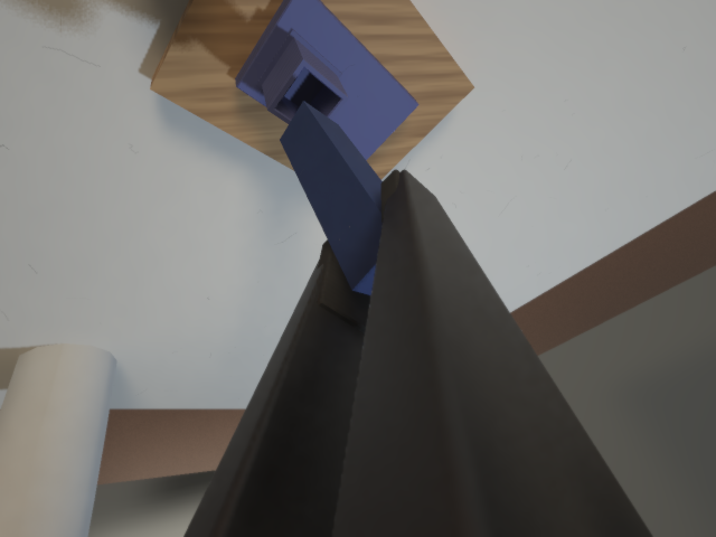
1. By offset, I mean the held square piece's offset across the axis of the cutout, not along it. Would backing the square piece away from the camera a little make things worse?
Yes
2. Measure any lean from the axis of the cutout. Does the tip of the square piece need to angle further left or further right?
Further right
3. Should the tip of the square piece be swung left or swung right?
It should be swung right.
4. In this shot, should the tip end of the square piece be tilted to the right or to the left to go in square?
It should be tilted to the right.
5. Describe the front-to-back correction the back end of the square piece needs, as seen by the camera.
Leaning away from the camera
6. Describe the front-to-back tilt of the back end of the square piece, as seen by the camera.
Leaning toward the camera
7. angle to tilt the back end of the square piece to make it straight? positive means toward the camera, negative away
-4°
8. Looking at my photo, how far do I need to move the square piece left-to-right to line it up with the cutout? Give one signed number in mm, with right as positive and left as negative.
+3.9 mm
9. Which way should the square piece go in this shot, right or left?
It should go right.
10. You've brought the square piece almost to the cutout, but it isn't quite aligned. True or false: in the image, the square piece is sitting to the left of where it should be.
True
